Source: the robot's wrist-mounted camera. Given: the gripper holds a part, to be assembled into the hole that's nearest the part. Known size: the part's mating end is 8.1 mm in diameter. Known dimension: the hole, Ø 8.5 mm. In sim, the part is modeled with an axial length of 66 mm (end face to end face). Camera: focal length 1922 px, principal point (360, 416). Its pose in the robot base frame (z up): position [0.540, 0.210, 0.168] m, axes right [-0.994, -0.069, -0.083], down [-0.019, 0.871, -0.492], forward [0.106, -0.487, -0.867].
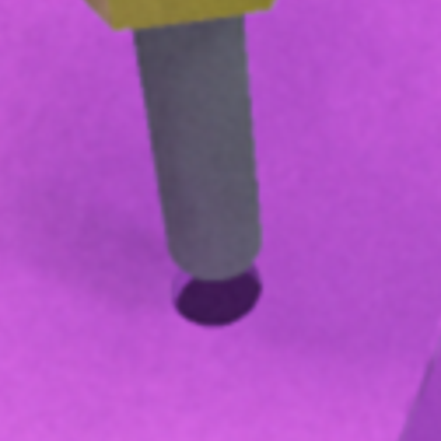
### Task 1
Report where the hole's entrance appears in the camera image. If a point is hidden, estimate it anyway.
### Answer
(216, 288)
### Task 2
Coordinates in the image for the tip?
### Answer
(215, 243)
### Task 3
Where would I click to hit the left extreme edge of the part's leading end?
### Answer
(174, 251)
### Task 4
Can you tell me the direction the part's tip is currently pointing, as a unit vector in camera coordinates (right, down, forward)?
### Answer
[0.00, 0.47, 0.89]
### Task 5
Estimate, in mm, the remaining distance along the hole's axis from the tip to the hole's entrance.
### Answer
11.8 mm
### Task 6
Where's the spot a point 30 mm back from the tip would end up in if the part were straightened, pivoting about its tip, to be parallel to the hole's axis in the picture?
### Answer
(152, 2)
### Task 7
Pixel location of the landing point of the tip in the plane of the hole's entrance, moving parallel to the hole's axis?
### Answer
(234, 317)
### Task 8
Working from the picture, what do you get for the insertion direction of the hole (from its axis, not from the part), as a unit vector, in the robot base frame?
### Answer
[0.00, 0.00, -1.00]
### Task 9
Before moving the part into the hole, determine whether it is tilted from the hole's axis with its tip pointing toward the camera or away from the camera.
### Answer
away
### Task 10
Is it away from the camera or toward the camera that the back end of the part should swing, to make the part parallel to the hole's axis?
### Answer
away
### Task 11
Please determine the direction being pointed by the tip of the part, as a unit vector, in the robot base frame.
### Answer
[0.08, -0.03, -1.00]
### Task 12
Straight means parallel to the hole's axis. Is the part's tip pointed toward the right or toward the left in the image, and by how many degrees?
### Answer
Toward the left, 4°
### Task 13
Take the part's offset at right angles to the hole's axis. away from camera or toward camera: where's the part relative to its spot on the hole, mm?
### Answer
toward camera, 3.6 mm
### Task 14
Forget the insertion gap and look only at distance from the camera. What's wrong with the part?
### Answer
Too close to the camera.
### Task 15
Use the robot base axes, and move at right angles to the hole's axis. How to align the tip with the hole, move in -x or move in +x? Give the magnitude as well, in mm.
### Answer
+x, 2.0 mm
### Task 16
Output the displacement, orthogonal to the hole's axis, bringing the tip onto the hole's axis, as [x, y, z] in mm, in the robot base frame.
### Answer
[2.0, -3.2, 0.0]
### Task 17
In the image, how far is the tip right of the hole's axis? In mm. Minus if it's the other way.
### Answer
0.9
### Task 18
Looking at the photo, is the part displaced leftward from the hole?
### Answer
No
